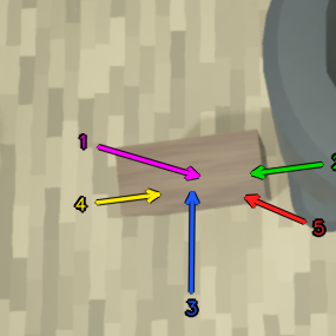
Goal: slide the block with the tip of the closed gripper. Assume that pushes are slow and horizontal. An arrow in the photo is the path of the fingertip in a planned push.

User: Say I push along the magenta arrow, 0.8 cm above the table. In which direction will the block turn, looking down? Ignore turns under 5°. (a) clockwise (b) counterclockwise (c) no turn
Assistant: c
